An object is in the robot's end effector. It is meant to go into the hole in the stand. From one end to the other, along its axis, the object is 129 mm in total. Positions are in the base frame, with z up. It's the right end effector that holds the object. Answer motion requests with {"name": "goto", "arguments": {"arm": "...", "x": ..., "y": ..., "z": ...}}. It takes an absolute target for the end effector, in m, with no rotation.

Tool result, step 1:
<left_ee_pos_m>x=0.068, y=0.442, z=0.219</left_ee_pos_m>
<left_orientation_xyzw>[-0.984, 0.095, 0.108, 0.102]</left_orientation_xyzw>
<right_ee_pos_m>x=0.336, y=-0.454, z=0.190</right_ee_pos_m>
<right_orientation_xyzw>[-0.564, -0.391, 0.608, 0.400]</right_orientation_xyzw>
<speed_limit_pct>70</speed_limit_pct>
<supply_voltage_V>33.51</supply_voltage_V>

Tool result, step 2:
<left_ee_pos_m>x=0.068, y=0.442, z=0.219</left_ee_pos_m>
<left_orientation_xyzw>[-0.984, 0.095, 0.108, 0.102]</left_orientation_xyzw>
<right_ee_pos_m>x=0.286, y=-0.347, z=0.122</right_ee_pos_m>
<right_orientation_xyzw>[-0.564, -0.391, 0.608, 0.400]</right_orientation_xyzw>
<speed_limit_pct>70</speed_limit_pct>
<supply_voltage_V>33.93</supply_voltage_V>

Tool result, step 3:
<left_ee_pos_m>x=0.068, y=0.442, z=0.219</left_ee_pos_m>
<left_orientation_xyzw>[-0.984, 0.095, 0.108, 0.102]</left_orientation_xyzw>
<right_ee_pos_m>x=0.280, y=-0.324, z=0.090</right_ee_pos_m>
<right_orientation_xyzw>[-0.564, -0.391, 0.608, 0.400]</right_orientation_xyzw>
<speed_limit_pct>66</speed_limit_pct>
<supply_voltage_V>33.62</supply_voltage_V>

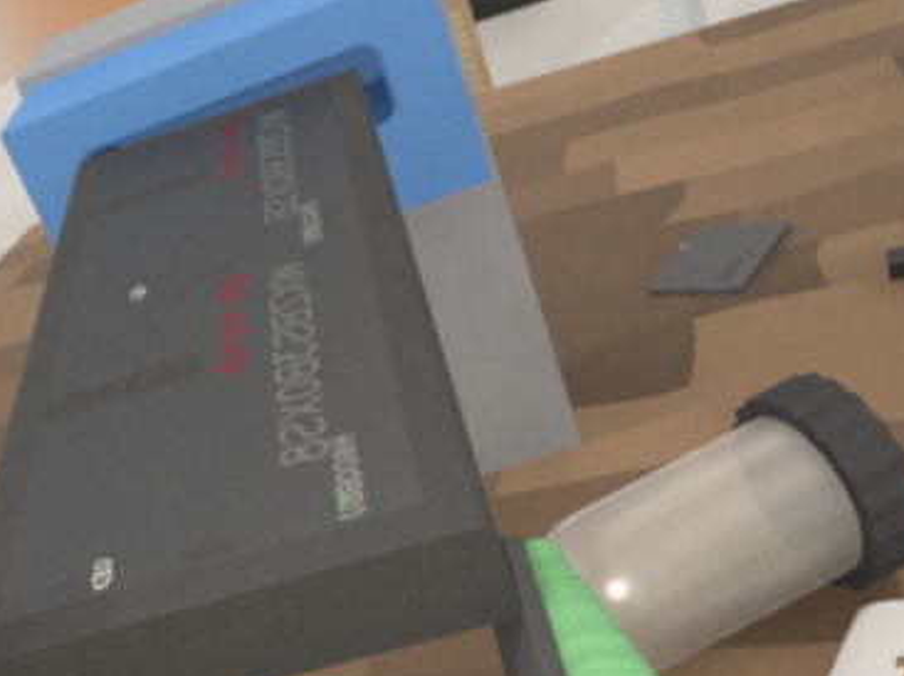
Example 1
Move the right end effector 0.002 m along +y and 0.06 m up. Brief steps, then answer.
Now at x=0.280, y=-0.324, z=0.090
Move by x=0.000, y=0.002, z=0.060
x: 0.280 + 0.000 = 0.280
y: -0.324 + 0.002 = -0.322
z: 0.090 + 0.060 = 0.150
Answer: {"name": "goto", "arguments": {"arm": "right", "x": 0.280, "y": -0.322, "z": 0.150}}
